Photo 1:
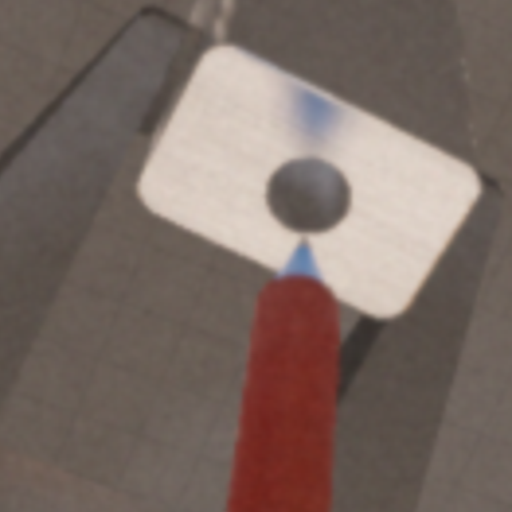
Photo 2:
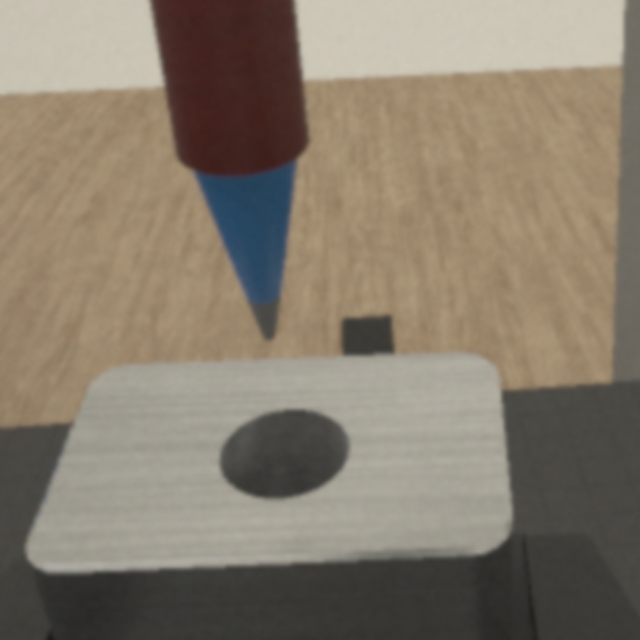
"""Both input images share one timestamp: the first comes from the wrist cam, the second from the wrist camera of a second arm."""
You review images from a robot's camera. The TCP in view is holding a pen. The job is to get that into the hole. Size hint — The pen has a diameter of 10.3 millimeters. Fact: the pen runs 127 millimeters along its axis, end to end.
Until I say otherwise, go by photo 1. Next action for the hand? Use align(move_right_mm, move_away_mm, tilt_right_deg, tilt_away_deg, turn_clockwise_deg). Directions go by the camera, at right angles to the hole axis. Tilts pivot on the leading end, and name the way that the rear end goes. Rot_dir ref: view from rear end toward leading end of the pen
align(0.0, 0.0, 0, 0, 0)
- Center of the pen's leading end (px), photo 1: (304, 240)
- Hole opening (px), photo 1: (308, 196)
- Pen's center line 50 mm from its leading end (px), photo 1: (283, 457)
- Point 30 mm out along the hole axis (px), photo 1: (298, 302)
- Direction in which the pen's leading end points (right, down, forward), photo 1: [-0.05, -0.54, 0.84]
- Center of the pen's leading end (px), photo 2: (269, 337)
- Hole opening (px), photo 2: (285, 452)
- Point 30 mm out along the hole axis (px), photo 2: (246, 168)
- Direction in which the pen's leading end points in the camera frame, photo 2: [0.01, 0.85, 0.52]
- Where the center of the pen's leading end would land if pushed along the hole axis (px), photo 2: (285, 452)
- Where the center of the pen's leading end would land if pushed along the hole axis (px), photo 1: (308, 196)
